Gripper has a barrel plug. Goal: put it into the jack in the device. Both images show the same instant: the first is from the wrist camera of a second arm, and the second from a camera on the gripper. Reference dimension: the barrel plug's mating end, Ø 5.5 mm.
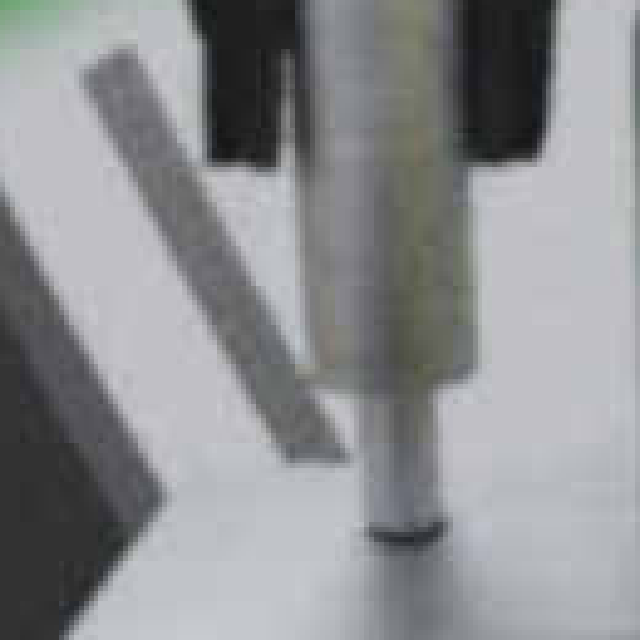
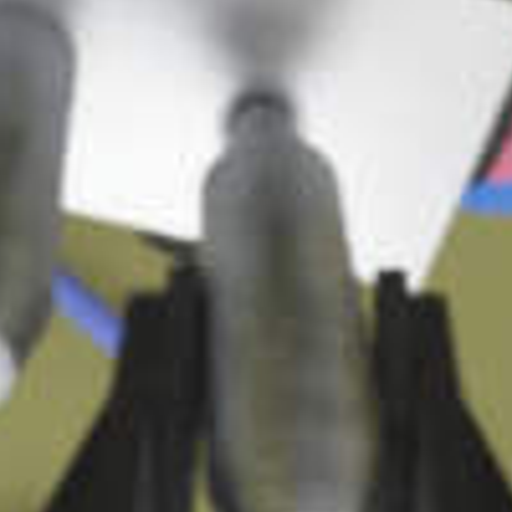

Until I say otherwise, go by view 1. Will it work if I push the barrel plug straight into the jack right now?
Yes. It's lined up and straight, so push it straight in.

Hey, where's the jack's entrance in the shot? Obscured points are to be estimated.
[407, 527]

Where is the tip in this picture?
[405, 526]

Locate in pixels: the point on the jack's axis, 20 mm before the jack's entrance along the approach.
[385, 237]

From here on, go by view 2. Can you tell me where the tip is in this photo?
[262, 126]

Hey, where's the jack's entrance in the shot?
[261, 126]

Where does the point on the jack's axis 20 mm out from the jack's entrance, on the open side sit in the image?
[276, 261]

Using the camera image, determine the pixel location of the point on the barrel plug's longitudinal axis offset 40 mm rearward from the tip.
[294, 442]

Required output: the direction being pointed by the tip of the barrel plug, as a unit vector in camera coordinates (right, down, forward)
[-0.04, -0.50, 0.86]

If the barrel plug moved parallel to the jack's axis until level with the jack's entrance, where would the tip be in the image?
[262, 125]

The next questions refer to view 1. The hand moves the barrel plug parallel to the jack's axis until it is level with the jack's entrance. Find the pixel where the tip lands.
[405, 528]

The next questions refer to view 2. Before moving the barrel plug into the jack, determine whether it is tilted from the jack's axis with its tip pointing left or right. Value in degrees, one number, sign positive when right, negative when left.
0
